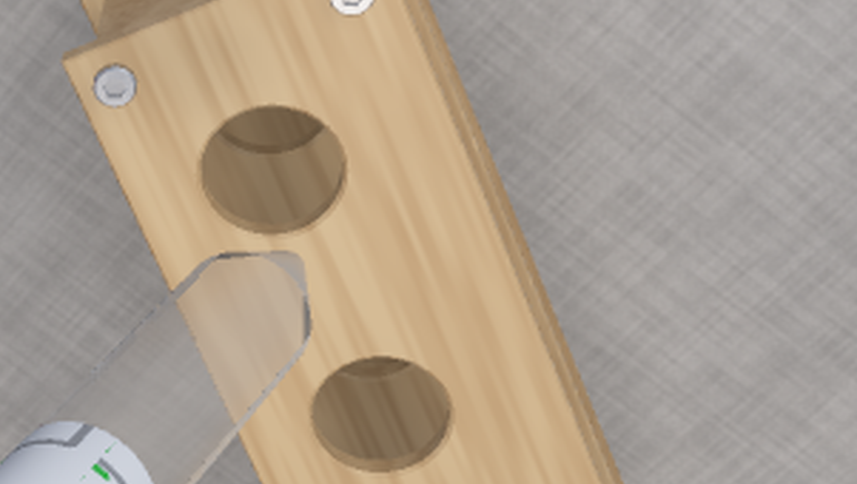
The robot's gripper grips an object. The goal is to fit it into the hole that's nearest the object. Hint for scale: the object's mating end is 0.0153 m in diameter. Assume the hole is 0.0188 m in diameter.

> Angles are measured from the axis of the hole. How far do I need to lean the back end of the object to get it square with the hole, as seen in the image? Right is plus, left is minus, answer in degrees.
21°
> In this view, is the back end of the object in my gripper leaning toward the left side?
Yes
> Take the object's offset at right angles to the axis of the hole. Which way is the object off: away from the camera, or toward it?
toward
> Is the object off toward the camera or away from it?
toward
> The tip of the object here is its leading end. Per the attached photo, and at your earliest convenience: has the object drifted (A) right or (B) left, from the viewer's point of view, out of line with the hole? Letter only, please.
A
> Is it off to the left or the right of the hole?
right
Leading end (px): (289, 265)
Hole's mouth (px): (271, 173)
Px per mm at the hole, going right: 7.7
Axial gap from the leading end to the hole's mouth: 36.1 mm
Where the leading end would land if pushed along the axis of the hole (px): (285, 145)
